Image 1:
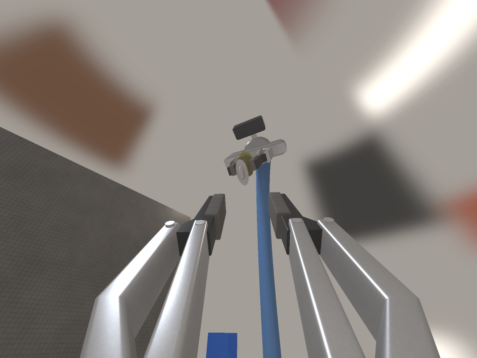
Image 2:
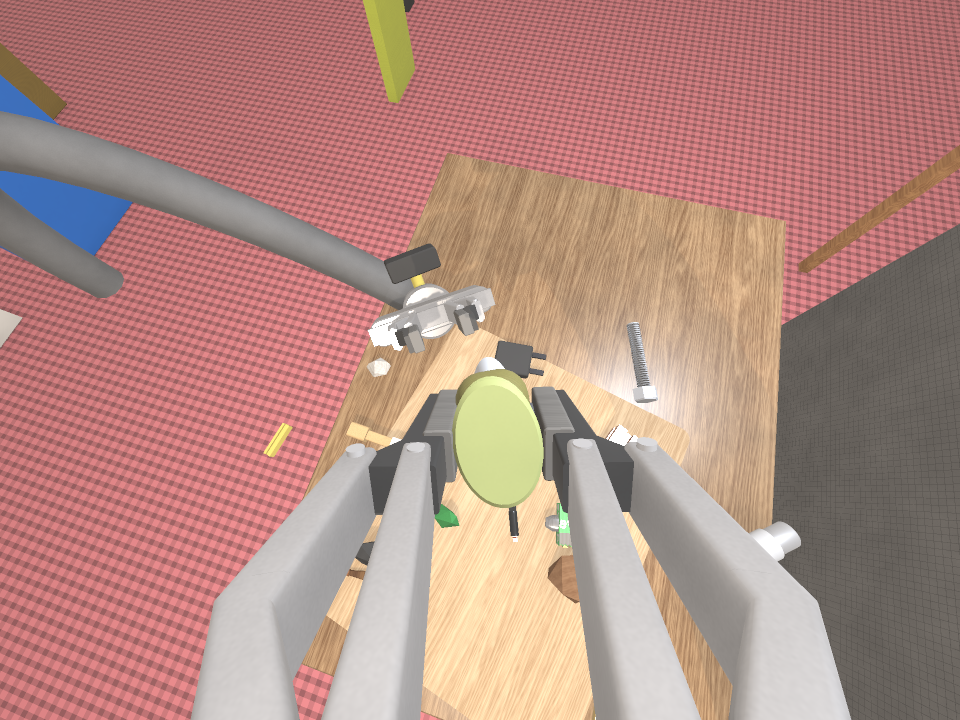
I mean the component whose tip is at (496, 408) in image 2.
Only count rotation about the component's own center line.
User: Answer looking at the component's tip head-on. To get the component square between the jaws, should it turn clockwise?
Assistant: No
